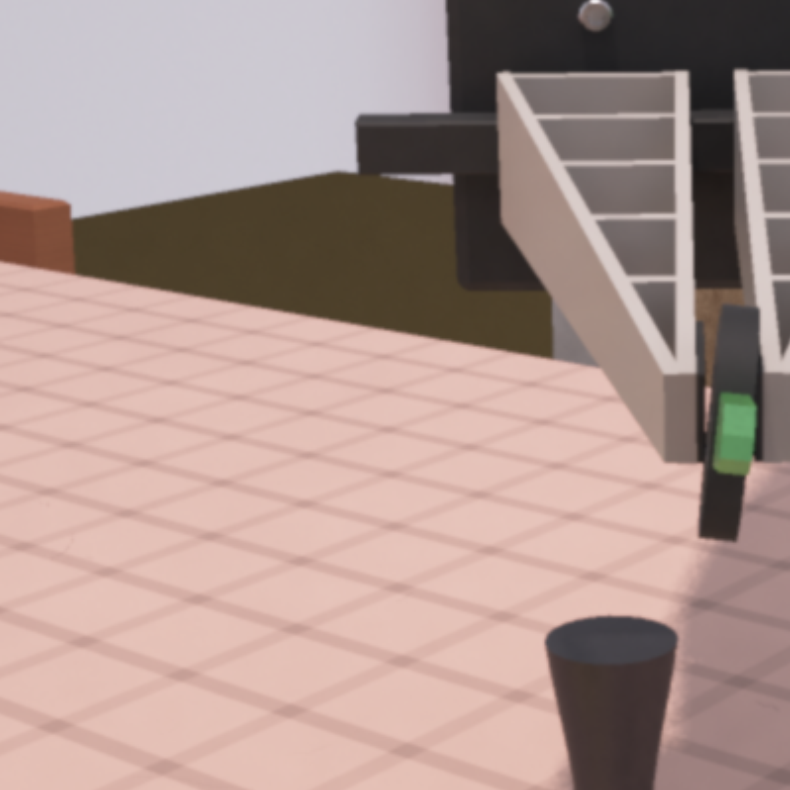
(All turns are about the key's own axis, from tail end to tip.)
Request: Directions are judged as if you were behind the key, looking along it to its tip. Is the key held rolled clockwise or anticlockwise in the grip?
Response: anticlockwise
